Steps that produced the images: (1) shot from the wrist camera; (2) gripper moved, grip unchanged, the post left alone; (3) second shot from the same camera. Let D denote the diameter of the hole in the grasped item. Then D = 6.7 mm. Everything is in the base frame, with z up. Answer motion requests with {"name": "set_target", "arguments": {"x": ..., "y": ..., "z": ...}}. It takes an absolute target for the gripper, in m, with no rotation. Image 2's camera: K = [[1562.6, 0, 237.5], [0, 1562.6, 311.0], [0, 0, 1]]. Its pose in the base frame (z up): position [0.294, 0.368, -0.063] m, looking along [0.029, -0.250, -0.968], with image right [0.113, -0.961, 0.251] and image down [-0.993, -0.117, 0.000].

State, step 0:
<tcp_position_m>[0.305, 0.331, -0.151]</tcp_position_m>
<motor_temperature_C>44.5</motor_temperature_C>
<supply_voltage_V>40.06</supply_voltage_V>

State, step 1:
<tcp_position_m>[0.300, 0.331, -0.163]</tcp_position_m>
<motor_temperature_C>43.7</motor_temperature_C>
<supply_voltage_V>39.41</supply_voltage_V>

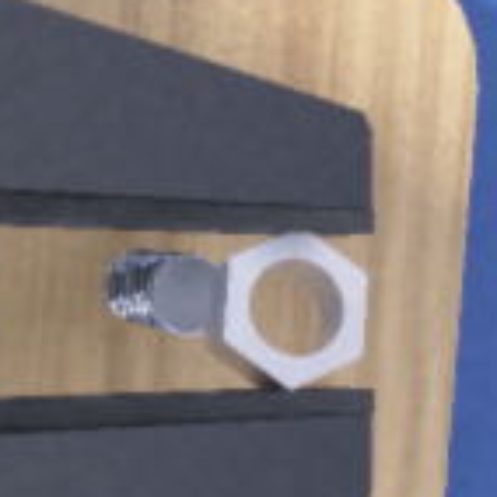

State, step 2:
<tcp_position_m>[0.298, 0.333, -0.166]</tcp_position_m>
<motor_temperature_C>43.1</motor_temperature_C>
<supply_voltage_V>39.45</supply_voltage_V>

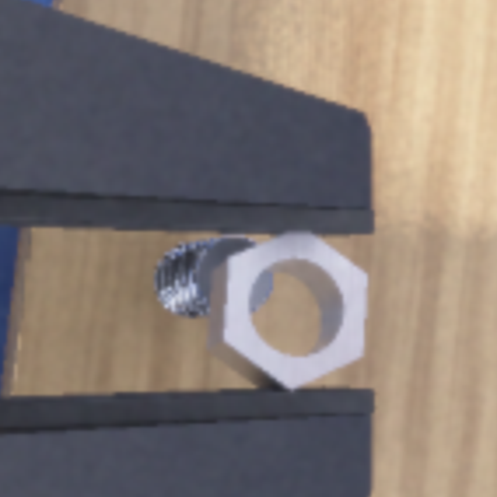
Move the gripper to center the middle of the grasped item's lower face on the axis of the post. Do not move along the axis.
{"name": "set_target", "arguments": {"x": 0.301, "y": 0.336, "z": -0.166}}
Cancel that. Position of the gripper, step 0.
[0.305, 0.331, -0.151]
